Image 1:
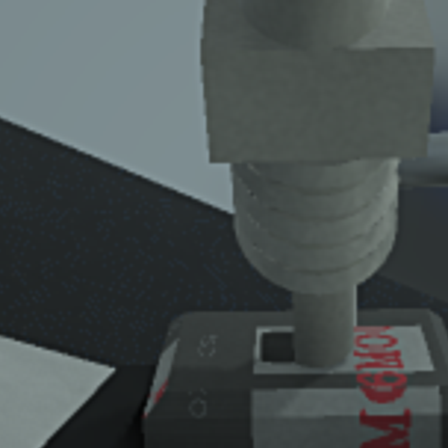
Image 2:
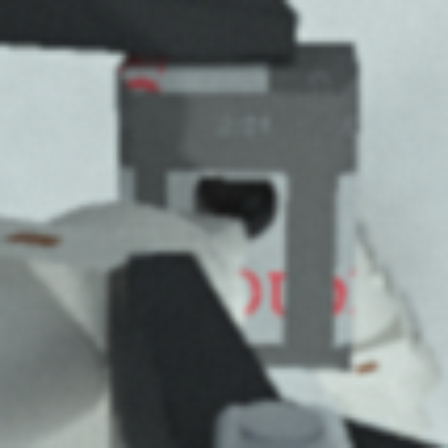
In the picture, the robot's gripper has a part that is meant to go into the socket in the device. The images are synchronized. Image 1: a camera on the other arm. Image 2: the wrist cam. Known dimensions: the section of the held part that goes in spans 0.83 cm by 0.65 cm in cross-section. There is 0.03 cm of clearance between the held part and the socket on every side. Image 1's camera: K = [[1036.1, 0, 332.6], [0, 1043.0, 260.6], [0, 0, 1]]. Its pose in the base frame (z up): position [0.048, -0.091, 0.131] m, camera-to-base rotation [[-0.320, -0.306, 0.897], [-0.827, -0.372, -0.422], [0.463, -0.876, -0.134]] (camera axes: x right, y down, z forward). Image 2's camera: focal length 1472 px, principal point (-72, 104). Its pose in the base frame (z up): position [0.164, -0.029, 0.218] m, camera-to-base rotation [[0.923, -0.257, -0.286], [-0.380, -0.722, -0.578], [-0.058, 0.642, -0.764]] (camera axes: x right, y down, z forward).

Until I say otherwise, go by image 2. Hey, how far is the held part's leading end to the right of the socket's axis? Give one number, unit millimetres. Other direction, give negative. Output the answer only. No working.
-1.9

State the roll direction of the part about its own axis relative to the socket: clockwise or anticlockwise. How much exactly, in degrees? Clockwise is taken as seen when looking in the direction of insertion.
1° anticlockwise

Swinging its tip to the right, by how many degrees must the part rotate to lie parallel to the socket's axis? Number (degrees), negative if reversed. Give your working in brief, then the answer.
Tip at (210, 237)
30 mm back along its center line: (64, 321)
If it were straight, that would be at (191, 340)
The difference has a component of 129.6 px to the left
At about 11.74 px/mm, that's 129.6 / 11.74 = 11.0 mm
Its tail end leans asin(11.0 / 30) = 22° that way, so its tip points to the right
So: -22

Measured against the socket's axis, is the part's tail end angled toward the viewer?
no

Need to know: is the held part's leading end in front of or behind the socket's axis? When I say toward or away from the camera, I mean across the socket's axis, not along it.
behind

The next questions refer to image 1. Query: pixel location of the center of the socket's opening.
(284, 346)

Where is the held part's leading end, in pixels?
(316, 340)

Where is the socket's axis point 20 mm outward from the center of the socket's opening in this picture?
(280, 164)

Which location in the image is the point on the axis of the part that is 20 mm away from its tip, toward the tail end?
(315, 186)

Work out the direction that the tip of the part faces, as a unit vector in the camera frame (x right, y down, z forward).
[-0.01, 0.76, 0.65]

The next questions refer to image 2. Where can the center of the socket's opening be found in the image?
(235, 202)

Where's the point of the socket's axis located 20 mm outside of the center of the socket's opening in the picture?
(226, 261)

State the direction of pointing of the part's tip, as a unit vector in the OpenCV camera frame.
[0.58, -0.18, 0.80]

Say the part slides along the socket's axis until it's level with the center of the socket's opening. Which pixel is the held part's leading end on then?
(211, 232)

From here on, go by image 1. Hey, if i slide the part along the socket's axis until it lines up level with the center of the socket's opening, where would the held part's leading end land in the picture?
(316, 354)
